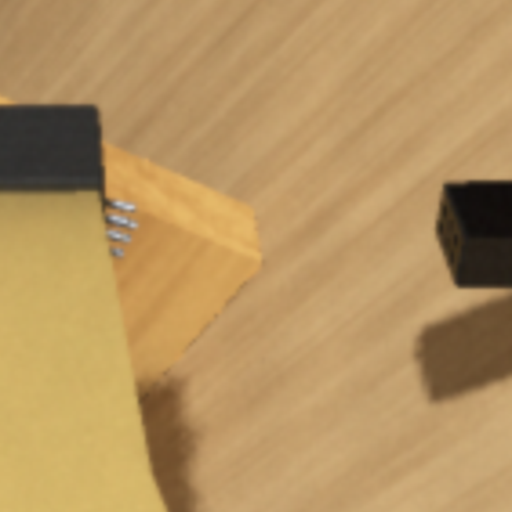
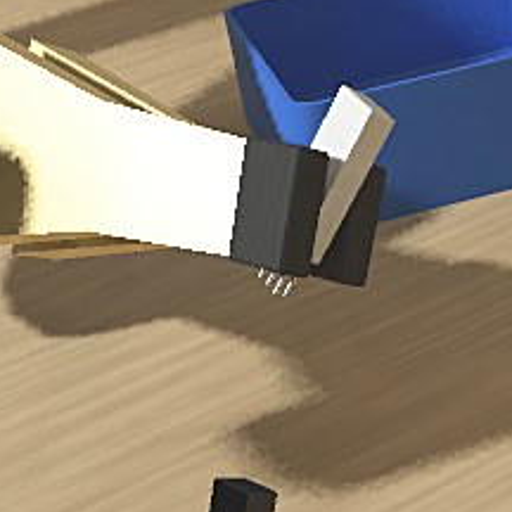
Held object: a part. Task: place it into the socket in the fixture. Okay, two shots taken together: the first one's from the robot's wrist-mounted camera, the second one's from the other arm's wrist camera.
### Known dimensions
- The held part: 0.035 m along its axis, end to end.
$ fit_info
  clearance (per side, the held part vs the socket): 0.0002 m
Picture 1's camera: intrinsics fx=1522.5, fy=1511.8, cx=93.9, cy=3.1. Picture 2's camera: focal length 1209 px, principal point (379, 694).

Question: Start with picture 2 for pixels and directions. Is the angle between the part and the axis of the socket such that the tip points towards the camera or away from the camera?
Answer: away

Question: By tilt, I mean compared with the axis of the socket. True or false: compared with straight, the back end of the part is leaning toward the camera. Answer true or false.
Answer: true

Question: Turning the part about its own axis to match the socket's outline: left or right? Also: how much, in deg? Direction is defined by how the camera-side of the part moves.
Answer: 0.7° right

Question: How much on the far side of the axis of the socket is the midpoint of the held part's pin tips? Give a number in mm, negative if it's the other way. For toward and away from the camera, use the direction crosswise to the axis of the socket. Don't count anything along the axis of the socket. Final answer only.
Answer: -0.8

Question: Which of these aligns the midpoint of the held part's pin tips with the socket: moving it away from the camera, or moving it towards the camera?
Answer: away

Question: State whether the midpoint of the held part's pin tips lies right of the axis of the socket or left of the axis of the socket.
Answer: left

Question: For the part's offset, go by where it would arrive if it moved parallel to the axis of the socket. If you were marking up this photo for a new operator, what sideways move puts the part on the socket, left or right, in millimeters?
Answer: Right, 1.0 mm

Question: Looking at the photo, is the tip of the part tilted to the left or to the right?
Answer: To the left.

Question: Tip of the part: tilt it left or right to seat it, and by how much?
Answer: Right by 17.9°
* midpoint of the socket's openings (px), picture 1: (448, 234)
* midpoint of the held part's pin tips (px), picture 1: (128, 230)
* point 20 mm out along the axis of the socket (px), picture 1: (275, 236)
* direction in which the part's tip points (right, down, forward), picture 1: [0.94, 0.13, -0.30]
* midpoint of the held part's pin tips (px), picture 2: (273, 286)
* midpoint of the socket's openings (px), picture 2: (246, 484)
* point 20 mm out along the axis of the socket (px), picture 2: (263, 380)
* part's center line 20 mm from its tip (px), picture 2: (326, 184)
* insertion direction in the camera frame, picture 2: [-0.20, 0.91, 0.36]
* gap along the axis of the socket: 36.8 mm
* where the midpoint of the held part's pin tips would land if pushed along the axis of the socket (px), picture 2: (240, 484)
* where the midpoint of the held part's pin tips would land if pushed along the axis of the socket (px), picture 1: (450, 226)
